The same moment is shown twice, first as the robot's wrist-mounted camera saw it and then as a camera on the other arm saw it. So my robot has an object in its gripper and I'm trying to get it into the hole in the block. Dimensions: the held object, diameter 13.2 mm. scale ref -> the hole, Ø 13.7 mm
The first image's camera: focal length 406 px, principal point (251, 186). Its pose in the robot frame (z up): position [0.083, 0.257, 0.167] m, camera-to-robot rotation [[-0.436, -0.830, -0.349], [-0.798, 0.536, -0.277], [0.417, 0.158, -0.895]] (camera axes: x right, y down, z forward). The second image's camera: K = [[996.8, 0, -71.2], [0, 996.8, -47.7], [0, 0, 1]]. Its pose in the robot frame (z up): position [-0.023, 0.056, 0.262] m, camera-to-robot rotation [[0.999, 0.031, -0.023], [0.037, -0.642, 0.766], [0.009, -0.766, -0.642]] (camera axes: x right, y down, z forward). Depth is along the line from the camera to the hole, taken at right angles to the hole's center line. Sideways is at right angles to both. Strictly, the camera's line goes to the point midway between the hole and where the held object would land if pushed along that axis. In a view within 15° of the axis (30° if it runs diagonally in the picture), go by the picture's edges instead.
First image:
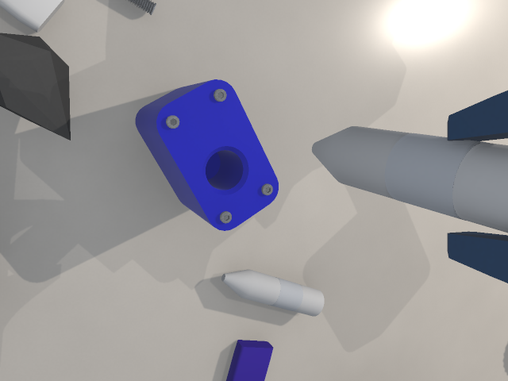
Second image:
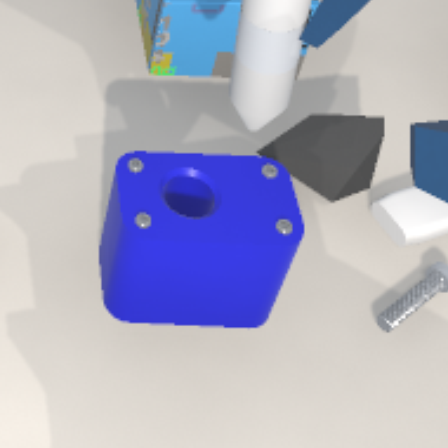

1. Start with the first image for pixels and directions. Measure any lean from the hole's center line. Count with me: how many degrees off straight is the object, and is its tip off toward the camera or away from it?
8 degrees, toward the camera.

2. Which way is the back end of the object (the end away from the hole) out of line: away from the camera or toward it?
Away from the camera

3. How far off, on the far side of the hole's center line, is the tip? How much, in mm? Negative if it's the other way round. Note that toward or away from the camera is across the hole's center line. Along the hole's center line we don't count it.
5

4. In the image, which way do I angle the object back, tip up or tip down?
Tip down

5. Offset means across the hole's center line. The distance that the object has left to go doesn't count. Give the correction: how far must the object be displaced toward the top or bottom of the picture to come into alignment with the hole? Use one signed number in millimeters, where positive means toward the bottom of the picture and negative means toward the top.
+12 mm
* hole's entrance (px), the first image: (226, 170)
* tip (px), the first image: (316, 148)
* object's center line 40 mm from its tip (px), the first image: (474, 181)
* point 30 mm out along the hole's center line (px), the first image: (266, 184)
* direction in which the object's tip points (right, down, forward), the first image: [-0.52, -0.22, 0.82]
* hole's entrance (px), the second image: (190, 192)
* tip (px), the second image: (253, 125)
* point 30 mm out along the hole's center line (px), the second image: (211, 119)
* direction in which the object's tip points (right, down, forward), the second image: [0.11, 0.72, 0.69]
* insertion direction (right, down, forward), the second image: [-0.01, 0.77, 0.64]
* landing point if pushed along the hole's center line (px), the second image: (218, 231)
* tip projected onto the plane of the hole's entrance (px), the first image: (247, 139)

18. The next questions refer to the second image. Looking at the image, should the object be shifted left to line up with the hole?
Yes

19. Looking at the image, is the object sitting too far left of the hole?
No

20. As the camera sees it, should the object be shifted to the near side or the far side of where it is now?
the far side
